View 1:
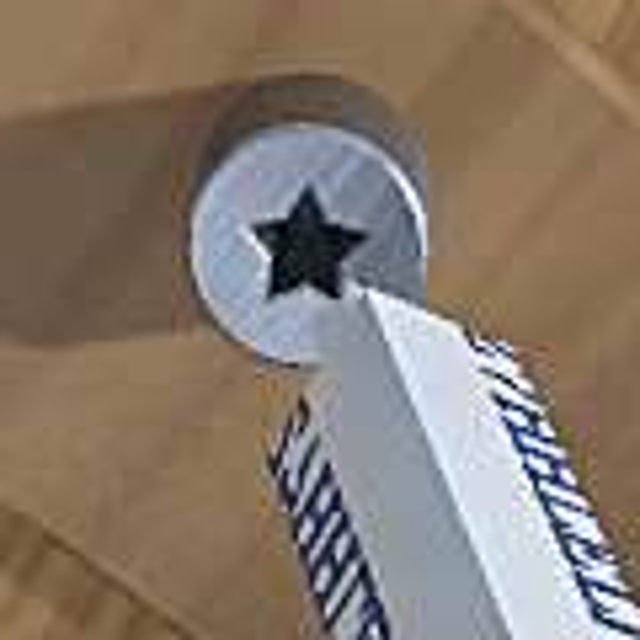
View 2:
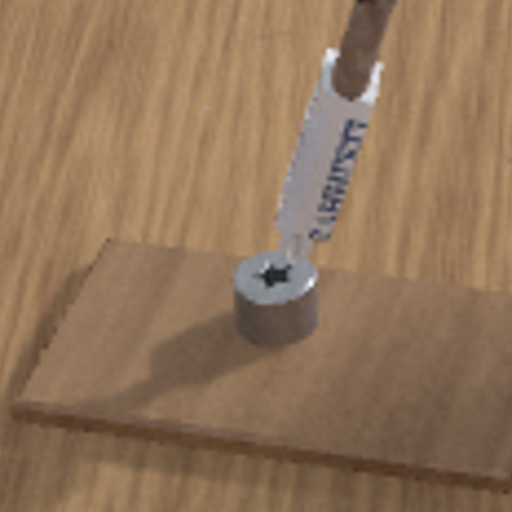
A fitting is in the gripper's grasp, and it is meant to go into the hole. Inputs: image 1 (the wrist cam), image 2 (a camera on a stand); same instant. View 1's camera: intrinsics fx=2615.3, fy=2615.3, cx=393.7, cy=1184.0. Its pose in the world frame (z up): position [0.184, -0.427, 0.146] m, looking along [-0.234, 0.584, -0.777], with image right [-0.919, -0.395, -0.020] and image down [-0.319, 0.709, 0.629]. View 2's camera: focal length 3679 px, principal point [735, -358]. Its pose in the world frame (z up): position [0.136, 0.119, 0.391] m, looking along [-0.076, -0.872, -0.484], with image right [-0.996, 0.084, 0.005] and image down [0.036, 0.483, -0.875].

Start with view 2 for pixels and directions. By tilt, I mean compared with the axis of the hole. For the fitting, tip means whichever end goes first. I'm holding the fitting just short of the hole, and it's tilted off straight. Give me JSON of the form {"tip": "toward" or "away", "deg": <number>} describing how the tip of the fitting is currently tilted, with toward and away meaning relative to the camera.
{"tip": "away", "deg": 5}
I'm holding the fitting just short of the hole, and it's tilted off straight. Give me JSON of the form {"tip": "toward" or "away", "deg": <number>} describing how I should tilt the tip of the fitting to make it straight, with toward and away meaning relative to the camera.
{"tip": "toward", "deg": 5}
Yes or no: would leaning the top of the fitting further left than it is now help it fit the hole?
yes
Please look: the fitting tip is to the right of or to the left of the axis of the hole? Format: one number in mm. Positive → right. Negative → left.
3
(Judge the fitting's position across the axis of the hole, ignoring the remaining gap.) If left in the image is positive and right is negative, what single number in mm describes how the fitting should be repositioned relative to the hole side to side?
+3 mm
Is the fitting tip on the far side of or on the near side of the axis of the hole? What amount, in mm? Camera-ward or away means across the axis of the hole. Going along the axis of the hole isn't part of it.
1 mm to the near side
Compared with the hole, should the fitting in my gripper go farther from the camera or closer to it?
It should go farther from the camera.
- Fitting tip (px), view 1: [353, 317]
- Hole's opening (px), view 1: [305, 252]
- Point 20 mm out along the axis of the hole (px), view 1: [287, 390]
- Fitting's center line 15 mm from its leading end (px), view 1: [414, 468]
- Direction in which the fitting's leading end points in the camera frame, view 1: [-0.22, -0.74, 0.64]
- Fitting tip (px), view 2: [292, 253]
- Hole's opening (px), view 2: [274, 274]
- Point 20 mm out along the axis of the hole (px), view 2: [267, 179]
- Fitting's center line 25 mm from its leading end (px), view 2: [329, 141]
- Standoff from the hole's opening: 5 mm
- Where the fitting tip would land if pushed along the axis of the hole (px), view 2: [294, 276]
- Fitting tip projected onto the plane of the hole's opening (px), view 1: [356, 285]
